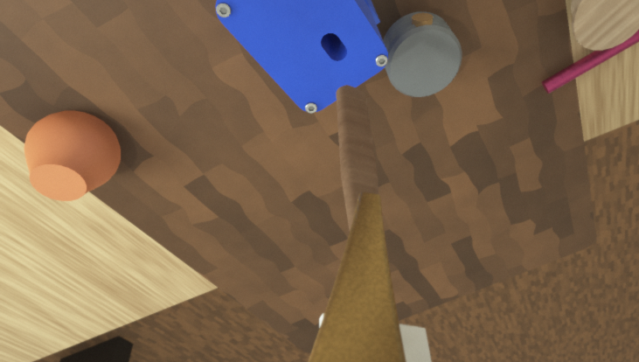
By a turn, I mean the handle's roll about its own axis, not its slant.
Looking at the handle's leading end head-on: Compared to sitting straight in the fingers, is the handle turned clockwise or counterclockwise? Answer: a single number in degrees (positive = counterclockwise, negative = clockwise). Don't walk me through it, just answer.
15
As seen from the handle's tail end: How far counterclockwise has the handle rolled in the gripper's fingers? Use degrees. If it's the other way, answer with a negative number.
-15
